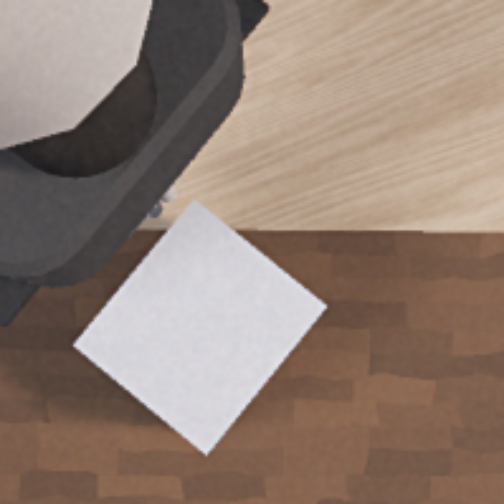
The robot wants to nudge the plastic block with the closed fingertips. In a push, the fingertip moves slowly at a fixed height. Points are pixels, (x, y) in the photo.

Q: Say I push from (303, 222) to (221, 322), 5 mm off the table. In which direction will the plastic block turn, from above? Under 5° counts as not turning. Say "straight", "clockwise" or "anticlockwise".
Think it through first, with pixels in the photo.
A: In the photo, it goes mostly down.
The center of mass is at (207, 328). Projected to the push's height, it's at (211, 329).
The push's line passes through the center of mass.
Pushing down, through the center of mass, slides it with almost no turn.
Answer: straight
